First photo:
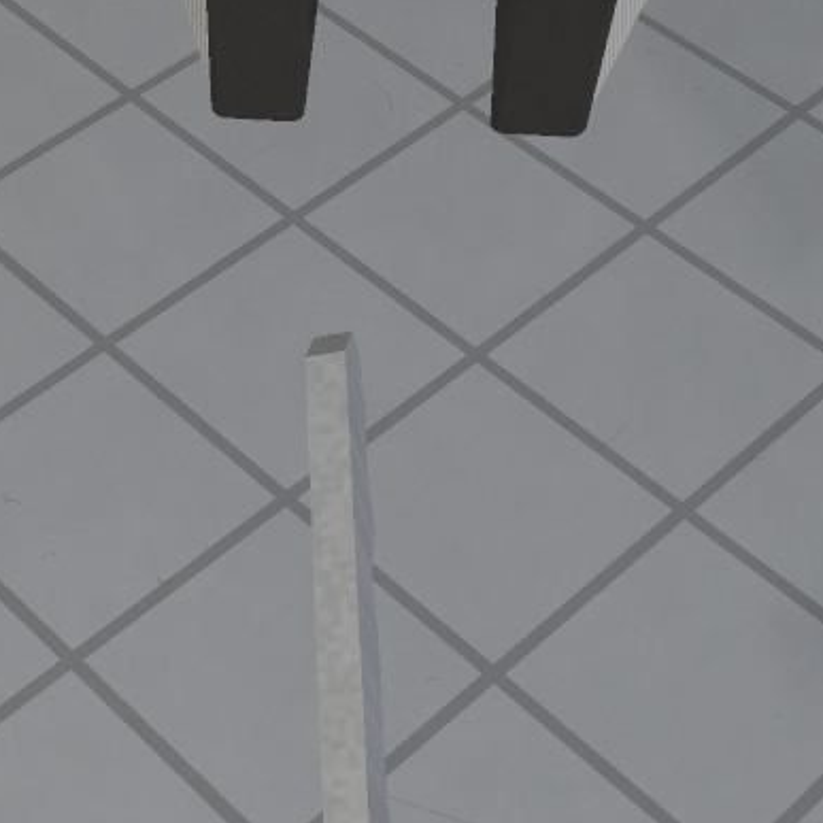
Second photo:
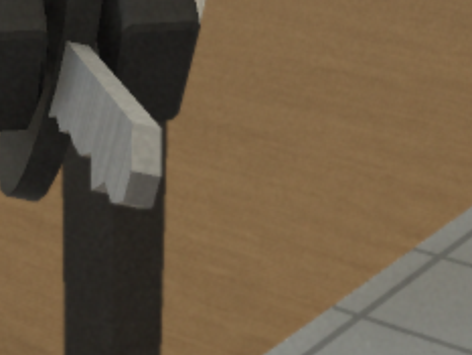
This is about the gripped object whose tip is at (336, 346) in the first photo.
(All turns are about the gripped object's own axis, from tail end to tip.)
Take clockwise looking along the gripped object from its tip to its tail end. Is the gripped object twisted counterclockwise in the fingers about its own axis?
No
